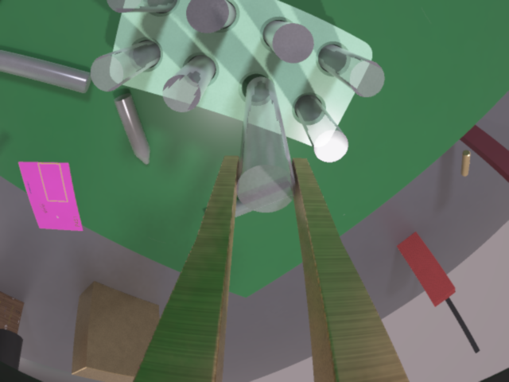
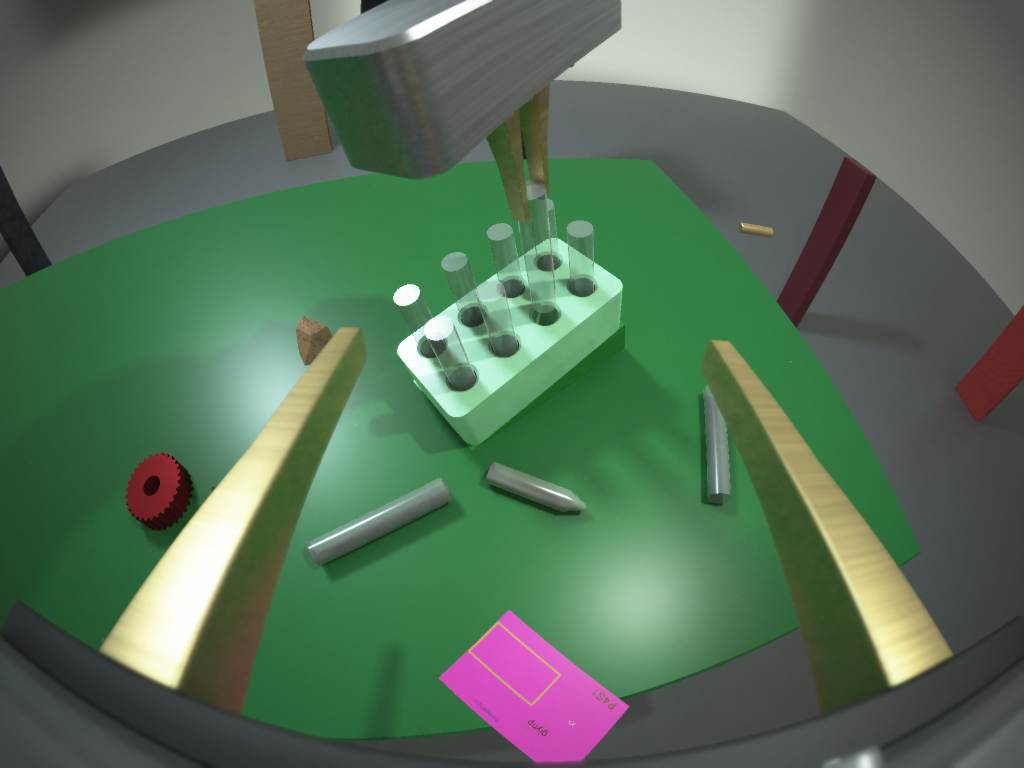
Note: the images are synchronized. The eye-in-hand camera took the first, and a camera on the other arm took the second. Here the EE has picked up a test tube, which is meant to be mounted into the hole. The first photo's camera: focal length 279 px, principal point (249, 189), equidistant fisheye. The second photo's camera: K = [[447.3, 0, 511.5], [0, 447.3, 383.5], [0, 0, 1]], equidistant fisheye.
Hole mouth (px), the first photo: (256, 88)
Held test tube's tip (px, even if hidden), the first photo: (261, 90)
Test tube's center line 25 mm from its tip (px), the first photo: (261, 105)
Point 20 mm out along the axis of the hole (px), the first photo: (257, 98)
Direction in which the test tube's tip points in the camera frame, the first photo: [0.02, -0.60, 0.80]
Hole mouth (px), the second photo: (545, 313)
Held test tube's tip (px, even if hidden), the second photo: (544, 304)
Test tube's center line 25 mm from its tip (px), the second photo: (541, 277)
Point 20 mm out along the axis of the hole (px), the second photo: (542, 292)
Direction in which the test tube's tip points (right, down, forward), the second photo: [0.14, 0.46, 0.88]
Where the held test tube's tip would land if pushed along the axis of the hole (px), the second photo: (545, 310)
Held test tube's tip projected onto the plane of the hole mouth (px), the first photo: (260, 87)
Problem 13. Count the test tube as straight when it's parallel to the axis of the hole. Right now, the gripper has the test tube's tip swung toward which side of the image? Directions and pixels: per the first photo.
Right
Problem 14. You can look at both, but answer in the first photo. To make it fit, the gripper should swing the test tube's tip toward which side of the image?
Left
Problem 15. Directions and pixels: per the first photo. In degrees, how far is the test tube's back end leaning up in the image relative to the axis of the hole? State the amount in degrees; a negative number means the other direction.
-2
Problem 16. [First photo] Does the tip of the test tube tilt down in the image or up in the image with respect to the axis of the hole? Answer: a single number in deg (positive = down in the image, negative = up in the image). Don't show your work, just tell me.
-2
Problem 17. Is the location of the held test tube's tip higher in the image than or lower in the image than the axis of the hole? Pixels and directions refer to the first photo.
Higher
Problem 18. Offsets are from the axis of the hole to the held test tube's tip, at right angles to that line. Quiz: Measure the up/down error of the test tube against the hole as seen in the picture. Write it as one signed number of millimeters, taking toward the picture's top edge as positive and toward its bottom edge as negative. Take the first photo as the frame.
+1.0 mm
